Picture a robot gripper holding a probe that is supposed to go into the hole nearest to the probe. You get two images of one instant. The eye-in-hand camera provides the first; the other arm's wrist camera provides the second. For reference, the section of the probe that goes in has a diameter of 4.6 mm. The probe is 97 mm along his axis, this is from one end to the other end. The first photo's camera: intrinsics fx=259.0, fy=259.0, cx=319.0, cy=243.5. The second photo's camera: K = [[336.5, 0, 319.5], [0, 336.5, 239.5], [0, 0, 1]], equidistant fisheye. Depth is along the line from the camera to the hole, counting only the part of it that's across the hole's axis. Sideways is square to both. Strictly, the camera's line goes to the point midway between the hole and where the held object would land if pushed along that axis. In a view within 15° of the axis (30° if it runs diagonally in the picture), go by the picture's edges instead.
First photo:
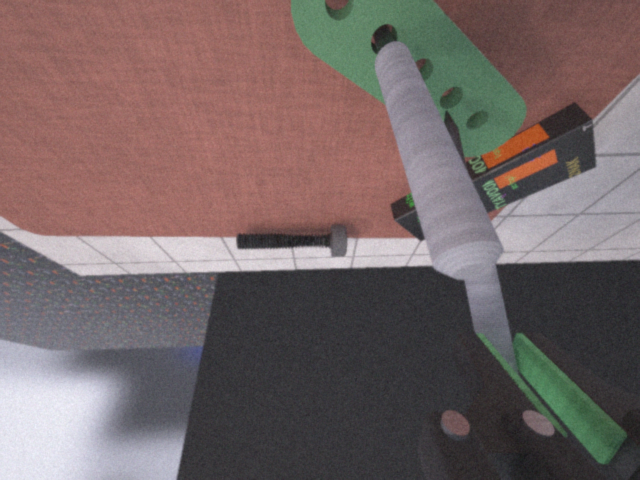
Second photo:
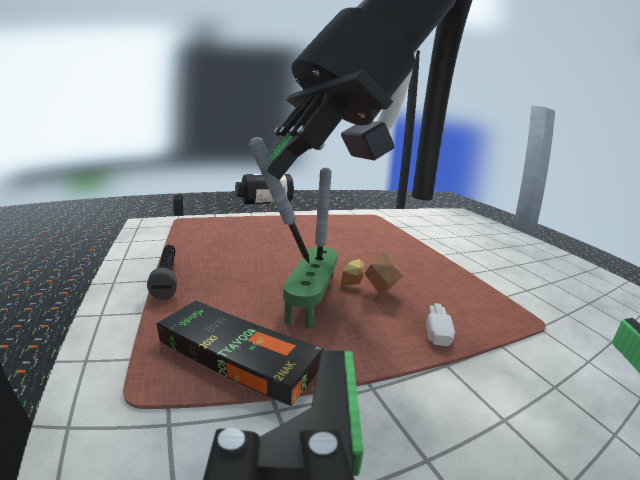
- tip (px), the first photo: [446, 110]
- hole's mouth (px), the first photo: [451, 98]
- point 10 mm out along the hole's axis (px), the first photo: [460, 115]
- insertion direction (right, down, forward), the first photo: [-0.03, -0.84, 0.54]
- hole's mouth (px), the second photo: [310, 274]
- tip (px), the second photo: [309, 263]
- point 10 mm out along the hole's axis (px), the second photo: [311, 261]
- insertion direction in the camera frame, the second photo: [-0.07, 0.94, 0.33]
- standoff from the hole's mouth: 6.9 mm
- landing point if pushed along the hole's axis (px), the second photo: [308, 272]
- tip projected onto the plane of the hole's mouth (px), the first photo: [440, 99]
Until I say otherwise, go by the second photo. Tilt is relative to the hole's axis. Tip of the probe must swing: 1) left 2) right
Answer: 1
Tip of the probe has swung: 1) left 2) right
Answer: 2
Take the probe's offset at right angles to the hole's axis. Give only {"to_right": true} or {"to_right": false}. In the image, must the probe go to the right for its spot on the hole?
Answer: {"to_right": true}
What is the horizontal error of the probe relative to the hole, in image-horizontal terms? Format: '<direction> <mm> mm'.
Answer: left 1.5 mm
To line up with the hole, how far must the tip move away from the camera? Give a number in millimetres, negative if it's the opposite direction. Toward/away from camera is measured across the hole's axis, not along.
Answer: -3.3
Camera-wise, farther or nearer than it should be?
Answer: Farther
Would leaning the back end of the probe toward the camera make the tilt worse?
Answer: Yes
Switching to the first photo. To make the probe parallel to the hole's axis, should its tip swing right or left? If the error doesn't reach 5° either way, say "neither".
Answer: left
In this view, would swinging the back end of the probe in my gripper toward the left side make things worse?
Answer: Yes
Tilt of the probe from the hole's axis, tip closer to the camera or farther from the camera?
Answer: closer
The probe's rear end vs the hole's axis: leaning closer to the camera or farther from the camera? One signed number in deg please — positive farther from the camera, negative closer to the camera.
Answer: 25
